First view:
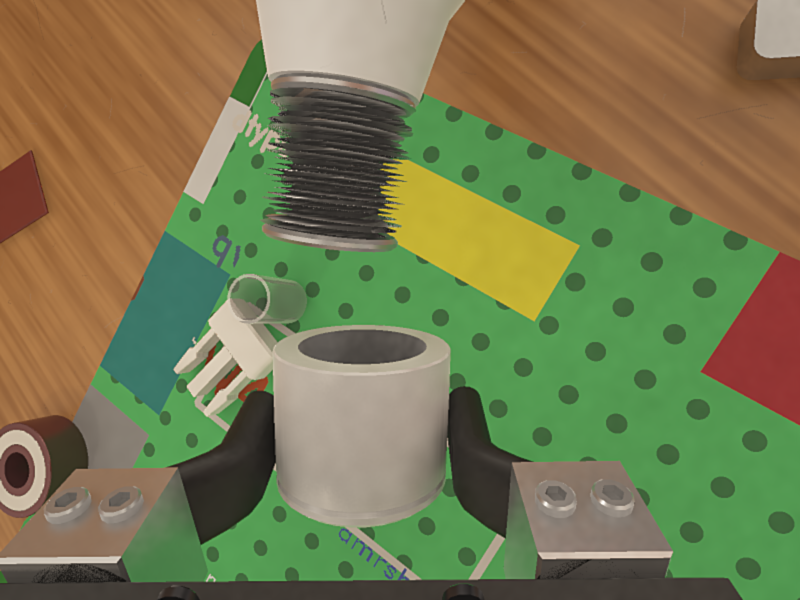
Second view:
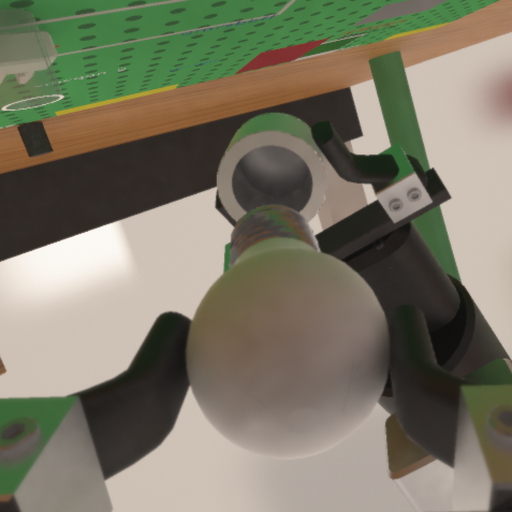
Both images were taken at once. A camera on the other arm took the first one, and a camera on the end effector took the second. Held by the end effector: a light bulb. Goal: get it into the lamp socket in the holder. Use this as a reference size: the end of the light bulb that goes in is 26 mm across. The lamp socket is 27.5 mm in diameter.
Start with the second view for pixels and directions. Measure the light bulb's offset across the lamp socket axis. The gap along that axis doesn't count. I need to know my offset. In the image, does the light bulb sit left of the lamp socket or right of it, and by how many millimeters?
Right of it, 3 mm

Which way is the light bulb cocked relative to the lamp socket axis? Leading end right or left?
Left

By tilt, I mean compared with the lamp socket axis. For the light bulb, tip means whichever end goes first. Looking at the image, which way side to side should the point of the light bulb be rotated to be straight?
Right

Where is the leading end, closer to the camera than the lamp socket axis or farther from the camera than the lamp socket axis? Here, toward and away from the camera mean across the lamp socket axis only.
Farther

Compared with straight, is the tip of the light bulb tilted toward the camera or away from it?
The tip is tilted 2° away from the camera.

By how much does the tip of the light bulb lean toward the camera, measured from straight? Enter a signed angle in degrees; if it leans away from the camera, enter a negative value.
-2°

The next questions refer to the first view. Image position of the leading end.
(331, 240)

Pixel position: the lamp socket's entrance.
(363, 344)

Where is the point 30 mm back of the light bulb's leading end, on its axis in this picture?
(348, 67)

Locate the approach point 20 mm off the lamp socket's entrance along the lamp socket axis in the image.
(363, 251)

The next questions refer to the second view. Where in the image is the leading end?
(272, 241)

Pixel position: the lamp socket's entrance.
(272, 184)

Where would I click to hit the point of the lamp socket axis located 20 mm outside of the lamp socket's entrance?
(269, 206)

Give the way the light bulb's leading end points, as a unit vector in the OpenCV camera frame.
[-0.19, -0.35, 0.92]

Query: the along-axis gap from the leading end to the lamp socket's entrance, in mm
23 mm

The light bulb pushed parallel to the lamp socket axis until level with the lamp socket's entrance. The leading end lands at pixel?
(275, 213)

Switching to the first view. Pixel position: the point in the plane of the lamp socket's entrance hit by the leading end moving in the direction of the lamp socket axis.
(331, 356)

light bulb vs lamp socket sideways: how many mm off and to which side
6 mm, left

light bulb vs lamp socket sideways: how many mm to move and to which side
6 mm, right
